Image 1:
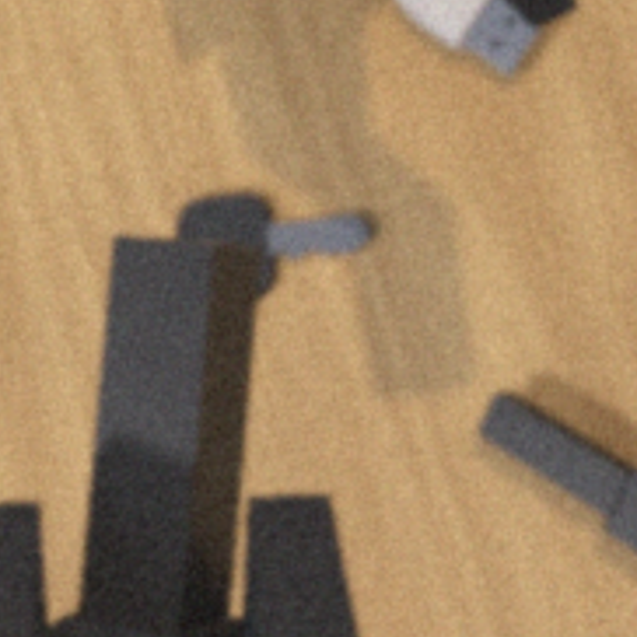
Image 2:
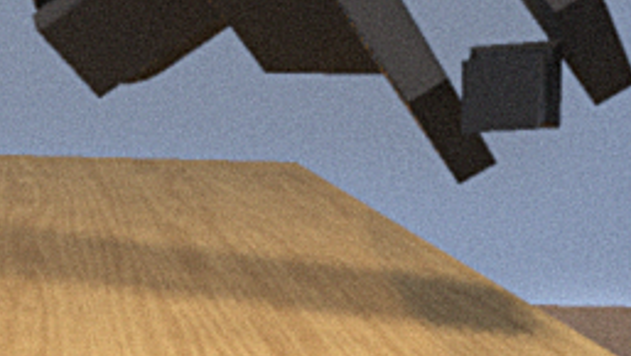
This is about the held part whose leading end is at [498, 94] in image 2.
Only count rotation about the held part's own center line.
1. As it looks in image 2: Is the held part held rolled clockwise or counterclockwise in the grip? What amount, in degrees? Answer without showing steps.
29° clockwise

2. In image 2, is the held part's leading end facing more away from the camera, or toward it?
toward

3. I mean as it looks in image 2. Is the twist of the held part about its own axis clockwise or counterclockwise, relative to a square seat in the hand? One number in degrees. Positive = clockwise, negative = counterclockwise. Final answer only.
29

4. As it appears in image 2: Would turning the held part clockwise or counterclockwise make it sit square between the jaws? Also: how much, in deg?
29° counterclockwise
